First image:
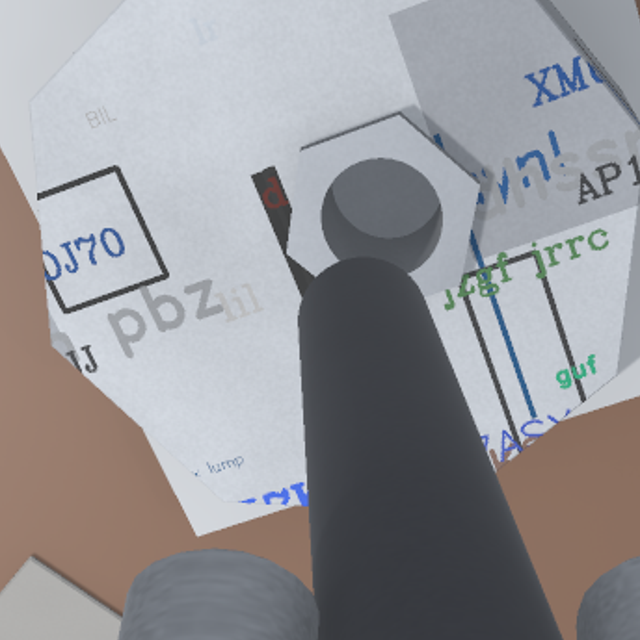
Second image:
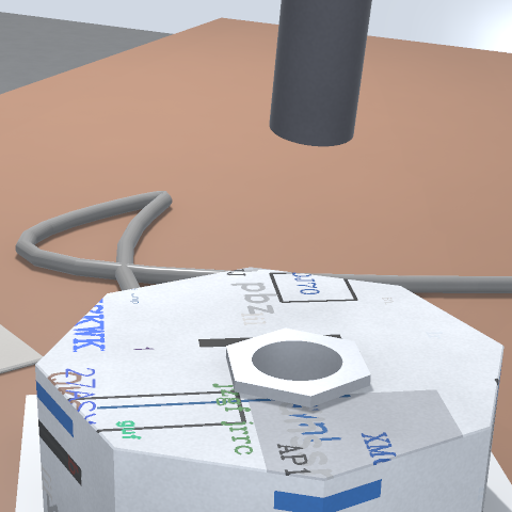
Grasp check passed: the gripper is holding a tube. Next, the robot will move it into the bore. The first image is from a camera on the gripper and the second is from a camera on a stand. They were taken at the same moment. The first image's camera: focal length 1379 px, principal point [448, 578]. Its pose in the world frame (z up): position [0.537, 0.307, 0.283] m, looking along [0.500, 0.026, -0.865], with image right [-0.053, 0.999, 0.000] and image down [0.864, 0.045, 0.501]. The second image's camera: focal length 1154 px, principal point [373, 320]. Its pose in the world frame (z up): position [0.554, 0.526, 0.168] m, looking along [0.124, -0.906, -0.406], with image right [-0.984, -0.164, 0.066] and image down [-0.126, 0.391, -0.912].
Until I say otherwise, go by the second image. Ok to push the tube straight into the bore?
Not yet. Swing the tube's back end 3.8° to the left and 7.1° away from the viewer, pivoting on its tip. Then slide it straight in.
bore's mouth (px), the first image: [381, 219]
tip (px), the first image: [363, 322]
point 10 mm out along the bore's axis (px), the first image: [379, 236]
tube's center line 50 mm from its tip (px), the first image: [392, 448]
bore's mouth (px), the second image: [297, 360]
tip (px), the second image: [311, 129]
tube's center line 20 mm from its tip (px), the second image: [322, 34]
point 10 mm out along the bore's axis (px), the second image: [299, 319]
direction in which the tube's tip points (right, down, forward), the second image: [-0.14, 0.85, 0.51]
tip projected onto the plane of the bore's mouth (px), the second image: [301, 360]
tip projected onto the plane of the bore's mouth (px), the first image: [380, 214]
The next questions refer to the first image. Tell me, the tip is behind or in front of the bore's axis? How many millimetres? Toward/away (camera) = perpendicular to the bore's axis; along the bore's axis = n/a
in front, 0.8 mm
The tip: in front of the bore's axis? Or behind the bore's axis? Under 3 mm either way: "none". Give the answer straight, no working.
none
